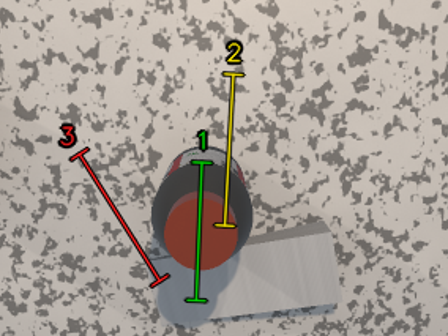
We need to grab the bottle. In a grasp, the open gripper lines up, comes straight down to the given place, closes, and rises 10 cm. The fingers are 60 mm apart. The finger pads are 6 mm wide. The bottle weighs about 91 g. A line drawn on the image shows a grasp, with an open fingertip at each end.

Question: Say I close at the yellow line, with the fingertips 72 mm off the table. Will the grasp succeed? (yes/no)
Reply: no
